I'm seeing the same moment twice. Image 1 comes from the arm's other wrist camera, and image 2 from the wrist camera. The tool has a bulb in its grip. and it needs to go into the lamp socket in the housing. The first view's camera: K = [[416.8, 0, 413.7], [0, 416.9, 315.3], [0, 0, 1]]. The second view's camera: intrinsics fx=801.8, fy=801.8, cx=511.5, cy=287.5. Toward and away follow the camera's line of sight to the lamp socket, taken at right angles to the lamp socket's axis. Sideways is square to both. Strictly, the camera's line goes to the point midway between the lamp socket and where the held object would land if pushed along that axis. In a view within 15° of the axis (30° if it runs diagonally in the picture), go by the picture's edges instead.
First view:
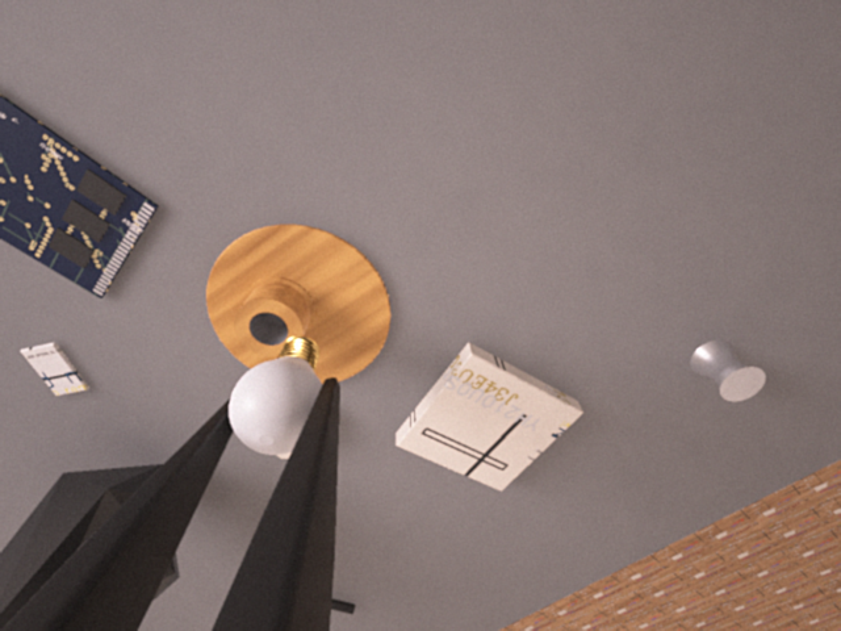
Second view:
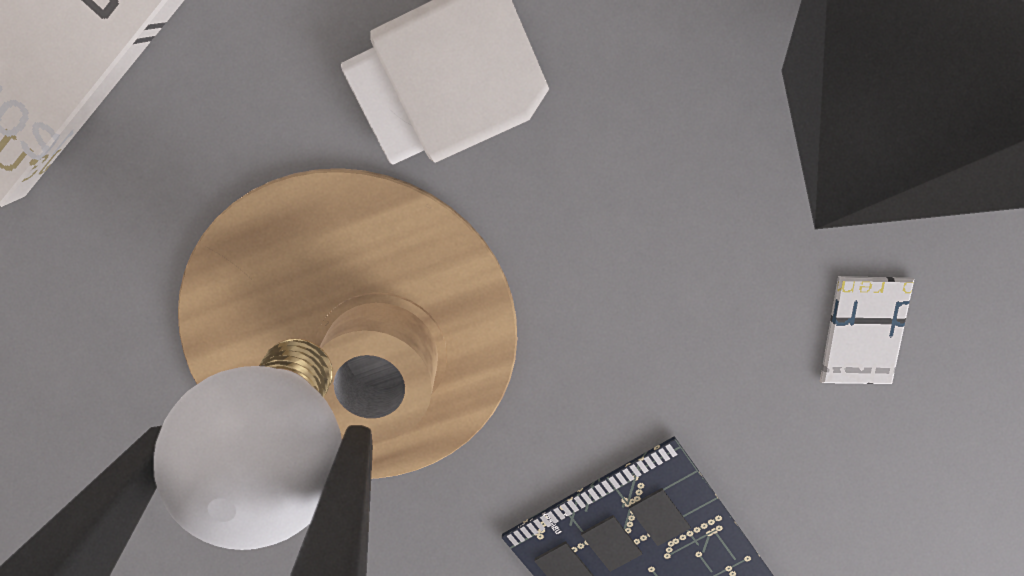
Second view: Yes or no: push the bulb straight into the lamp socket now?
No. Move the bulb 14.5 mm right and 2.0 mm away from the camera. Then slide it straight in.
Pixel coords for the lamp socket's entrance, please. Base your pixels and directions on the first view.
x=268, y=329
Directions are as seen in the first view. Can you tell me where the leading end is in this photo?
x=301, y=350
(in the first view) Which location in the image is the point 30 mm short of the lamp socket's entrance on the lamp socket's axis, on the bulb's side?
x=241, y=376
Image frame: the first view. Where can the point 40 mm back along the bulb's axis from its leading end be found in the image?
x=271, y=426
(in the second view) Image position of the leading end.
x=298, y=368
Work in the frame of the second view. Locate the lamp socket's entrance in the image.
x=369, y=387
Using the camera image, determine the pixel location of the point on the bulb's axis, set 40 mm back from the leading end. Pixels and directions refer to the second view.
x=233, y=488
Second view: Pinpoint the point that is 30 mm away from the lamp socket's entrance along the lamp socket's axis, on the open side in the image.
x=340, y=469
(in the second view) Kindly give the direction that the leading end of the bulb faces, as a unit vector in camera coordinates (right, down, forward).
[0.00, -0.36, 0.93]
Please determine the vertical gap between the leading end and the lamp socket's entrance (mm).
7.3 mm
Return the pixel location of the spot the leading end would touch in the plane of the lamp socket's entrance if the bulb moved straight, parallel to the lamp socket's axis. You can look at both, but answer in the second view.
x=307, y=352
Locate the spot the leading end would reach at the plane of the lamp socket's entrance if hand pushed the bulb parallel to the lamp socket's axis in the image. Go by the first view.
x=306, y=339
